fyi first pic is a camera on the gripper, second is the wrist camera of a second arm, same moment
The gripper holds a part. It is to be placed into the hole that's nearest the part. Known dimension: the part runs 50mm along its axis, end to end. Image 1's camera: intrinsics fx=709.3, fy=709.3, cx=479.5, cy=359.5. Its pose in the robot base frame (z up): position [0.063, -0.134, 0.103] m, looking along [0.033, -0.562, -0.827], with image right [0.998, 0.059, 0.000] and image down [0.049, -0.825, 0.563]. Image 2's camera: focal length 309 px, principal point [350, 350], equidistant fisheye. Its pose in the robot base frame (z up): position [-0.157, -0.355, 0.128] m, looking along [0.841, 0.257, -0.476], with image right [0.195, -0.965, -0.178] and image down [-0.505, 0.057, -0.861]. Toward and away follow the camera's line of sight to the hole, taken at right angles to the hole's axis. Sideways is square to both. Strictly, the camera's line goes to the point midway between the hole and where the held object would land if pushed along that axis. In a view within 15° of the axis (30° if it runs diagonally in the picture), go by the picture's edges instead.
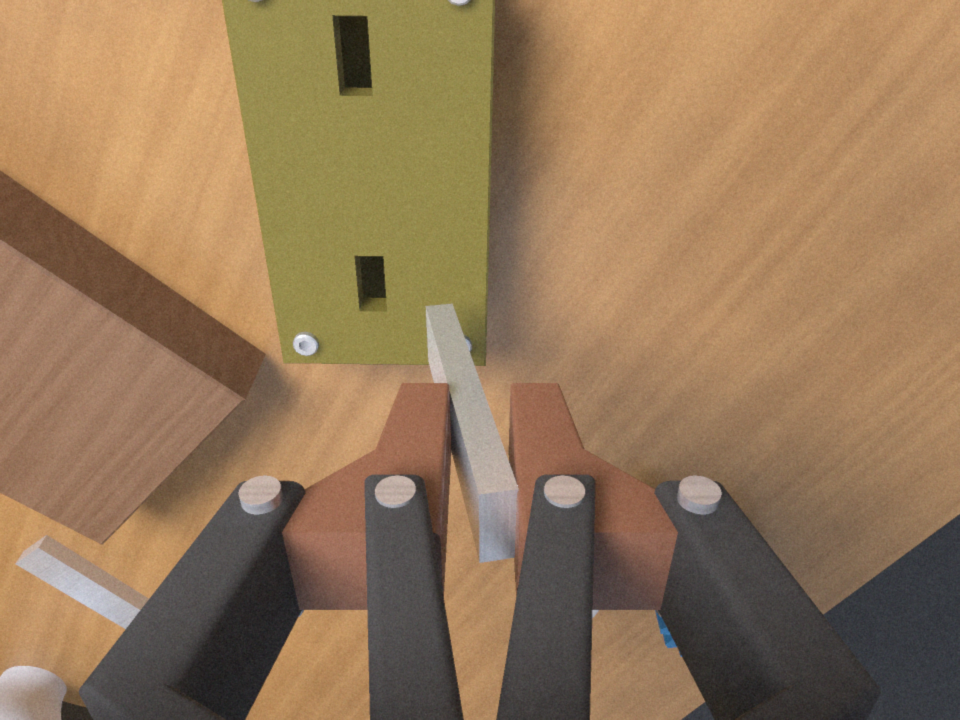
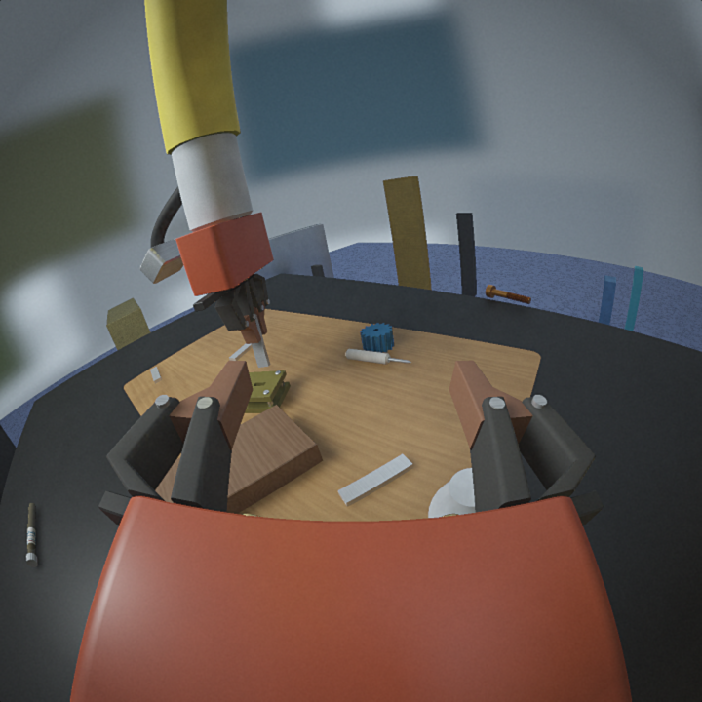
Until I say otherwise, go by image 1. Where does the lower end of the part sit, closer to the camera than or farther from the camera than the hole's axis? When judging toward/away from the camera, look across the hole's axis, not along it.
Farther
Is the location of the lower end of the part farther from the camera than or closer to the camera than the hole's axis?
Farther
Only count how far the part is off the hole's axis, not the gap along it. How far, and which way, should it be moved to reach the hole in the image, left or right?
14.0 mm left
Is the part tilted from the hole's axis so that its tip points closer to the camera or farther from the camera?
Farther
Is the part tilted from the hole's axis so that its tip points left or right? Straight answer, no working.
Left
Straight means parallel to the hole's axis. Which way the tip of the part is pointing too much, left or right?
It points too much to the left.
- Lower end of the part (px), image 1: [440, 332]
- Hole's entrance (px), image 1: [371, 284]
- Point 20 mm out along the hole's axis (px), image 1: [356, 341]
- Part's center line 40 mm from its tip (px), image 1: [483, 475]
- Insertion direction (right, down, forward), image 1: [0.00, -0.56, 0.83]
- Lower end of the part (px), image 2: [264, 366]
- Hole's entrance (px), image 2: [259, 384]
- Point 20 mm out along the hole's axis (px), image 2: [252, 366]
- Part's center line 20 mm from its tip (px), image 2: [258, 346]
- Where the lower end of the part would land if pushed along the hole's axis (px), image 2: [268, 375]
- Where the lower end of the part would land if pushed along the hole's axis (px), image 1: [442, 301]
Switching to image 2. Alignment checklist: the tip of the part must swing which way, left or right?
right
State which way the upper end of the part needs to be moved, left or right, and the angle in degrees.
Left, 3 degrees
